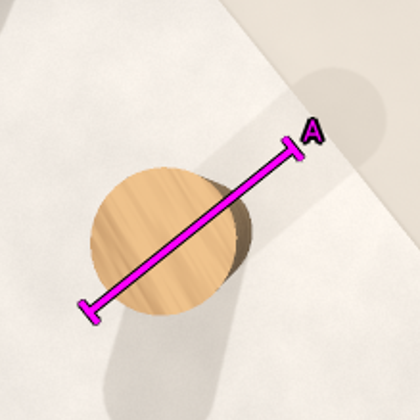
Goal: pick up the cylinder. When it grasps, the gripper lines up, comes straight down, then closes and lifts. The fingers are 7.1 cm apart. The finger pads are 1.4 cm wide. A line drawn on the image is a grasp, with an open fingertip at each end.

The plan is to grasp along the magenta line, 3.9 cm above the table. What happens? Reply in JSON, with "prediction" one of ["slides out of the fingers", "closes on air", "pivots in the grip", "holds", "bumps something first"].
{"prediction": "holds"}
